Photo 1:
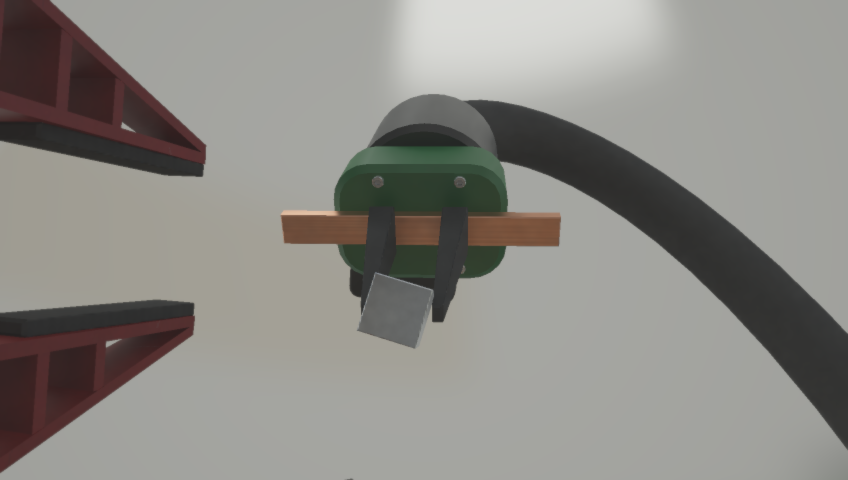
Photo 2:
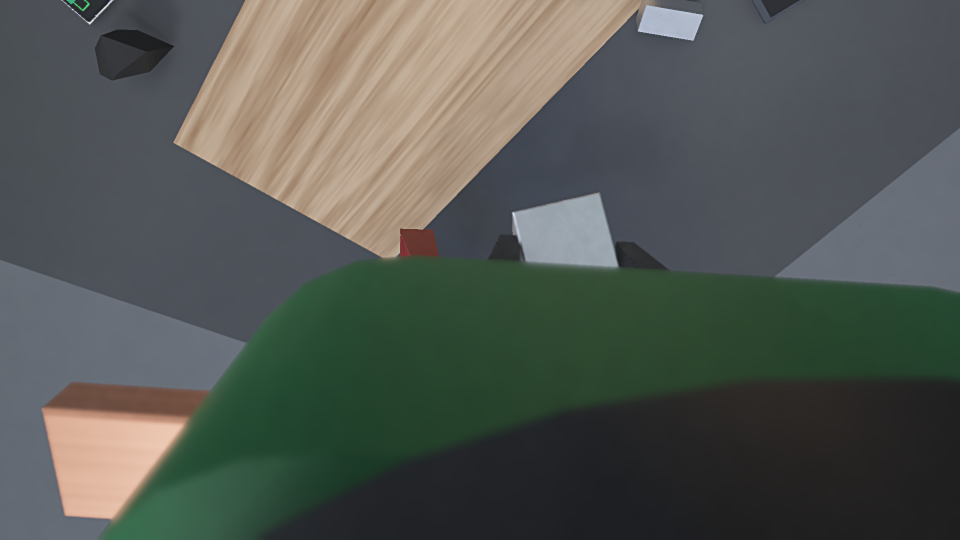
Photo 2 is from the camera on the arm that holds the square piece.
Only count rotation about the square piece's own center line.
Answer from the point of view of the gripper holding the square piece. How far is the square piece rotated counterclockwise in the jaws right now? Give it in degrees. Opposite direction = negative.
16

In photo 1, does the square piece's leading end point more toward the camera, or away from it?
Toward

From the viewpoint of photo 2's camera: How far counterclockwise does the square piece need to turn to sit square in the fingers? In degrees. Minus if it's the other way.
-16
